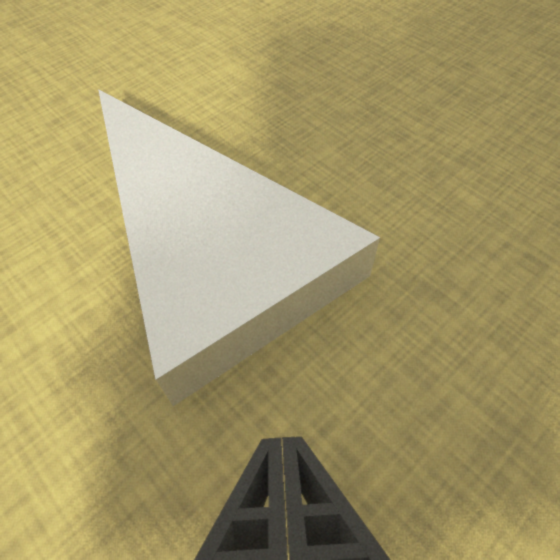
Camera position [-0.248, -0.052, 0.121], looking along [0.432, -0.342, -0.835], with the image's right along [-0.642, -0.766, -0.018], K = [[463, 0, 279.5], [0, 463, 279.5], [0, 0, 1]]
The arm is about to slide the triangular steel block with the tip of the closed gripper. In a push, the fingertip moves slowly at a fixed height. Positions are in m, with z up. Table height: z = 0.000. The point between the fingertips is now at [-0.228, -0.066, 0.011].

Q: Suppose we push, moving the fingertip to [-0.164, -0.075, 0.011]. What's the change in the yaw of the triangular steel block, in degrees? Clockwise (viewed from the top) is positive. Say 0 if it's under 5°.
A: 25

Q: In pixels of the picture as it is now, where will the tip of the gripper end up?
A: [165, 261]

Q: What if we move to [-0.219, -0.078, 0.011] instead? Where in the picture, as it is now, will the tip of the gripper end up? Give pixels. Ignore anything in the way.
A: [295, 395]

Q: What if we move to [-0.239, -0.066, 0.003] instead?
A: [314, 503]

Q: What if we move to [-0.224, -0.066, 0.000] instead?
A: [271, 451]

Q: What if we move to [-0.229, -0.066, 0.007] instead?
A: [284, 461]
